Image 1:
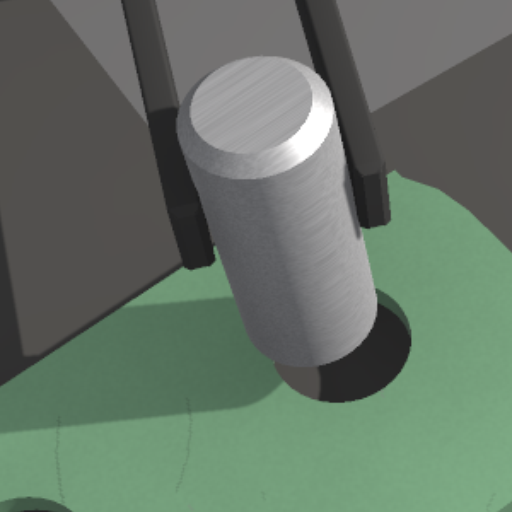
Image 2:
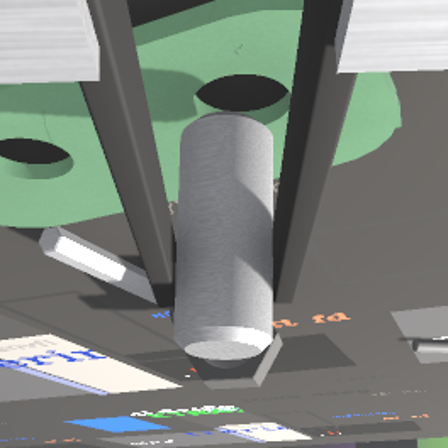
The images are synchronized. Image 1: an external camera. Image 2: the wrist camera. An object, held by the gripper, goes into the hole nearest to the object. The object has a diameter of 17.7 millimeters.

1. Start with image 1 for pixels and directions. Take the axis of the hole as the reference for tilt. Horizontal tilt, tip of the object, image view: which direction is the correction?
Left

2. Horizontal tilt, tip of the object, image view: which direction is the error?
Right

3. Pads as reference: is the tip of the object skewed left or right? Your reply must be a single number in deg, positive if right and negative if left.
3

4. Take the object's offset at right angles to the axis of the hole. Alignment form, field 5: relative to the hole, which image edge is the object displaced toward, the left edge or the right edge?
Left edge

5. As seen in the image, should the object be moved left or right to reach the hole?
Right

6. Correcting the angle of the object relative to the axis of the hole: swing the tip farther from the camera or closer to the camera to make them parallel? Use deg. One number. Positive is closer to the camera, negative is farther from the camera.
-1
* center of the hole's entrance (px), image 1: [340, 341]
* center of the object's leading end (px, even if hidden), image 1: [312, 317]
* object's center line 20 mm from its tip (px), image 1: [287, 228]
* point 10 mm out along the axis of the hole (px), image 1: [333, 301]
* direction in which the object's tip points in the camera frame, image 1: [0.08, 0.52, 0.85]
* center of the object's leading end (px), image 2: [227, 131]
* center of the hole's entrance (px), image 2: [242, 103]
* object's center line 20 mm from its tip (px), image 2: [225, 228]
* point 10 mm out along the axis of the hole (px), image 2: [243, 150]
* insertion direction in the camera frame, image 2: [-0.02, -0.98, 0.19]
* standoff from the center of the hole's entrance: 6.2 mm
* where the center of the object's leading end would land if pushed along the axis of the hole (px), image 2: [226, 101]
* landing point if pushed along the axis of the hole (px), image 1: [317, 342]

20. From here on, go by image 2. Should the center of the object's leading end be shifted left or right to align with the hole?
right
